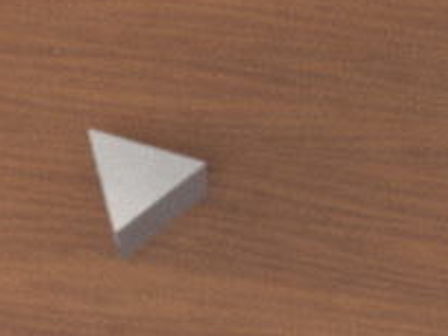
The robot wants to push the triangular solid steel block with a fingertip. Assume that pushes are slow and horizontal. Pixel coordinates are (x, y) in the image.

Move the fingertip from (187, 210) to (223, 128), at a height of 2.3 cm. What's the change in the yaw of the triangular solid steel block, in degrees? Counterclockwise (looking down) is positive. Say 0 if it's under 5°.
14
